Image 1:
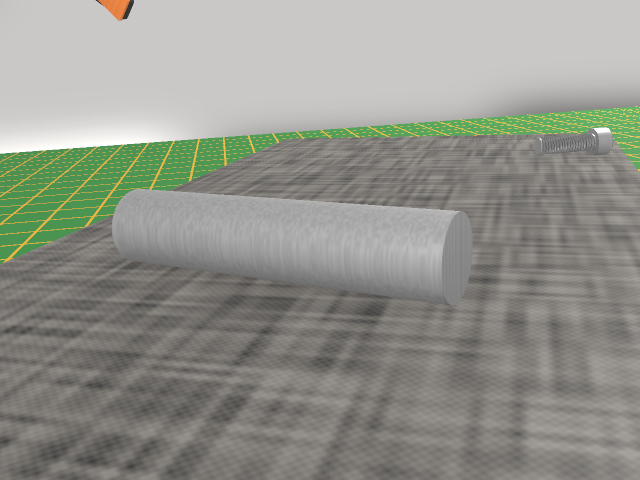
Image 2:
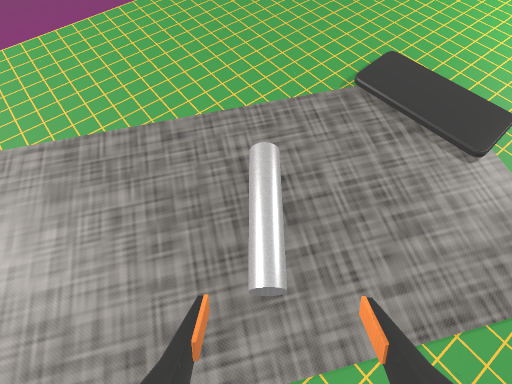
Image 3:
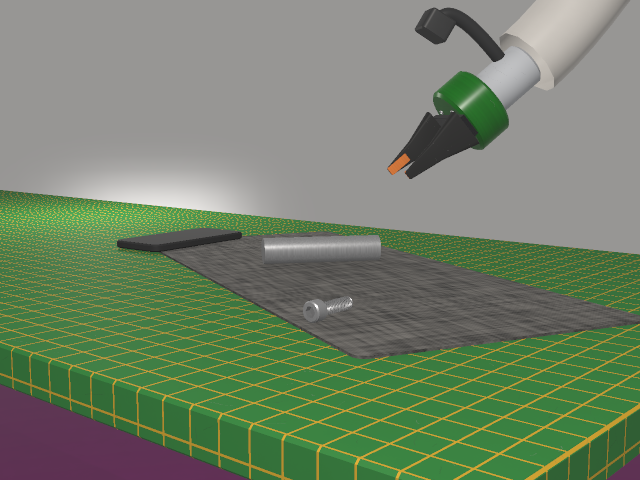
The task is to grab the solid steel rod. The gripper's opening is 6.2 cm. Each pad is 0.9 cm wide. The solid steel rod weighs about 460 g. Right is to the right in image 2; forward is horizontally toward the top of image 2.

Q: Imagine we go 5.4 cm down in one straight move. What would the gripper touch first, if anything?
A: Nothing
